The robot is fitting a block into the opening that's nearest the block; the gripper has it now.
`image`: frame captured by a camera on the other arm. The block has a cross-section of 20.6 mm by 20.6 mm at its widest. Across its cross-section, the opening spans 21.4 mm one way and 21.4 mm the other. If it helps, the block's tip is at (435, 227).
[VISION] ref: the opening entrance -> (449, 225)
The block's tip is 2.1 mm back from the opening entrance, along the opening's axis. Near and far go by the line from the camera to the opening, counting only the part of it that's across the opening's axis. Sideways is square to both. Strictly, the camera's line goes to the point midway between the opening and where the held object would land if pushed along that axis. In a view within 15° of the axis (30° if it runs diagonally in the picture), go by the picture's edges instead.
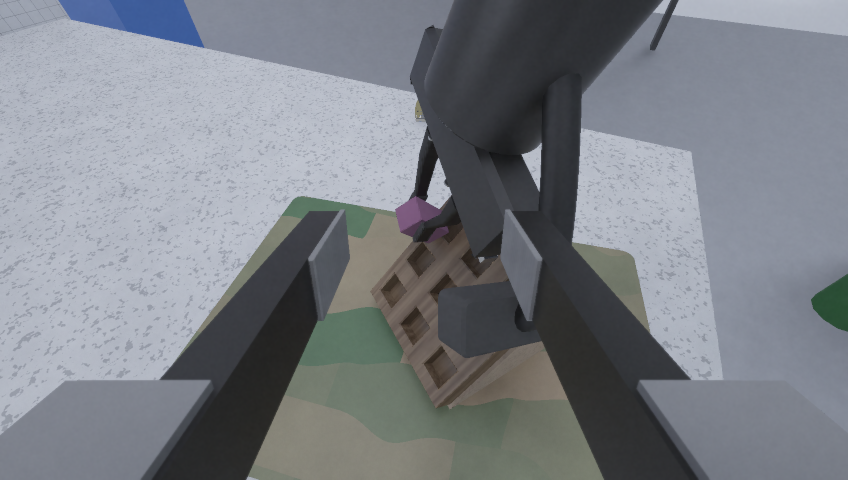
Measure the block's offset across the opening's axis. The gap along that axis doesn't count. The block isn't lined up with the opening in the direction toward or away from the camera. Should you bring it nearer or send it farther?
Nearer
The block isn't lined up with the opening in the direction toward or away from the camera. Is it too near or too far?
Too far
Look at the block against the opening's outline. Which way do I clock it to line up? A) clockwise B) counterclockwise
B
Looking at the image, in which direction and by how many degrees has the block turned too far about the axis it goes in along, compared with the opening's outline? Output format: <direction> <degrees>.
clockwise 21
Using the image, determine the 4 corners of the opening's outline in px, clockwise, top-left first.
(450, 207), (465, 223), (448, 243), (434, 226)
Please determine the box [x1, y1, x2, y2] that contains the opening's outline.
[434, 207, 465, 243]
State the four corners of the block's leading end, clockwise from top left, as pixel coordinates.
(424, 222), (442, 211), (448, 232), (429, 242)
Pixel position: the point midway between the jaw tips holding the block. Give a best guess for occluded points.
(415, 224)
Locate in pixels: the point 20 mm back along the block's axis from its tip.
(421, 220)
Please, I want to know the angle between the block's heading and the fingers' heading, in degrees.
56
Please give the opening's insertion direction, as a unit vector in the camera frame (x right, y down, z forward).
[0.60, 0.22, 0.77]
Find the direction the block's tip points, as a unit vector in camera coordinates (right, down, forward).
[0.58, 0.24, 0.78]
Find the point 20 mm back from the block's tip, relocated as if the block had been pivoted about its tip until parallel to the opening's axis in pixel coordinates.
(421, 221)
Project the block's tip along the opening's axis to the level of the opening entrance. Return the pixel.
(437, 228)
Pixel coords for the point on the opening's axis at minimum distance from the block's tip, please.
(448, 224)
